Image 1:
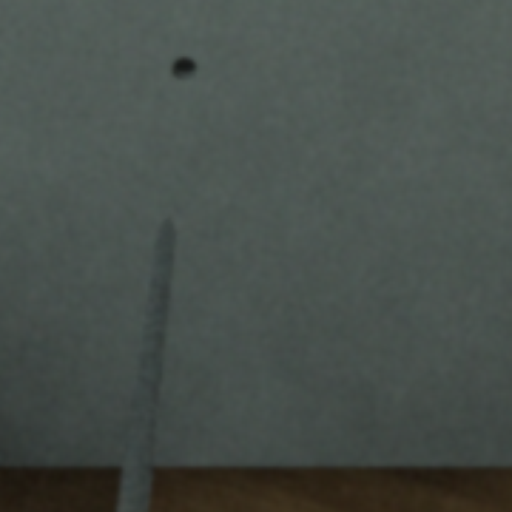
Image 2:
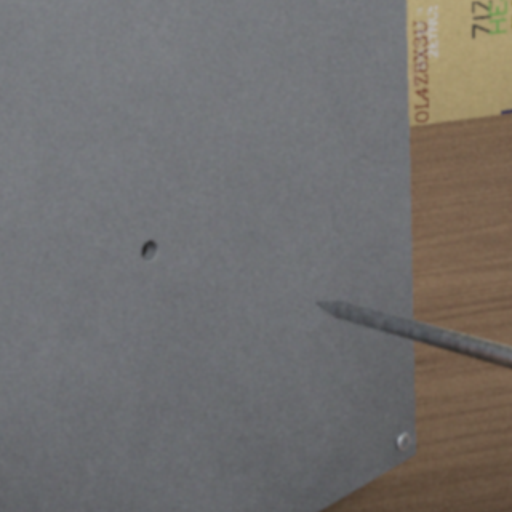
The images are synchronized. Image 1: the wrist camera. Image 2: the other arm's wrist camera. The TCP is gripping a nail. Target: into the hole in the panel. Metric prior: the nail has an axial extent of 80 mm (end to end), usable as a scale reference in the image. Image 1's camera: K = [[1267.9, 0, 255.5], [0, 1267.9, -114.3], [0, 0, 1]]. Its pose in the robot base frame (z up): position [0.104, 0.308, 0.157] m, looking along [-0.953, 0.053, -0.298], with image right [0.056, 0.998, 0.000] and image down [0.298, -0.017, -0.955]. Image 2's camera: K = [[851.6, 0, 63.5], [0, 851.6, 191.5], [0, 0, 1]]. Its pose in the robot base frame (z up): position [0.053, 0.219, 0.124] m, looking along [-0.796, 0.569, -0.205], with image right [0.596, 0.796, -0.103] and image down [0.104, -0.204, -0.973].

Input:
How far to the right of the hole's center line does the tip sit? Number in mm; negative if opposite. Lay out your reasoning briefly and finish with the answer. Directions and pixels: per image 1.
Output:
Tip at [167, 218], hole at [184, 70]
Gap along the axis ≈ 34.0 mm
Pushed straight in, it lands at [184, 76]
Its miss has a component of 0.8 px to the right
Scale that way ≈ 7.6 px/mm
Offset = 0.8 / 7.6 = 0.1 mm
Answer: 0.1
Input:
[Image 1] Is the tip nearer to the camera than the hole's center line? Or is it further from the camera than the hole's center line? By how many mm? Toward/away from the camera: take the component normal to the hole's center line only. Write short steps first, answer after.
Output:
Image 1: tip at [167, 218], hole at [184, 70]
Image 2: tip at [316, 303], hole at [150, 251]
Let g be the gap along the axis, d the offset away from image 1's camera, and s the offset to the right in image 1
s ≈ 0.1 mm
In image 1 it looks 15.6 mm out along the axis: 0.43 g + 0.9 d = 15.6
In image 2 it looks 22.5 mm out along the axis: 0.65 g + 0.24 d + 0.72 s = 22.5
Solving: g = 34.1 mm, d = 1.0 mm
Answer: Further, 1.0 mm
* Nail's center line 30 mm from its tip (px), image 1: [144, 414]
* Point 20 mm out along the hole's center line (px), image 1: [175, 145]
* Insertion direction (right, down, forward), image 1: [0.00, -0.30, 0.95]
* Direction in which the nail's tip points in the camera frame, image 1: [0.00, -0.30, 0.95]
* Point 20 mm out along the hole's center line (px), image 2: [238, 275]
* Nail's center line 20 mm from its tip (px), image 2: [460, 343]
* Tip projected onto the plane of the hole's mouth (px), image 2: [150, 256]
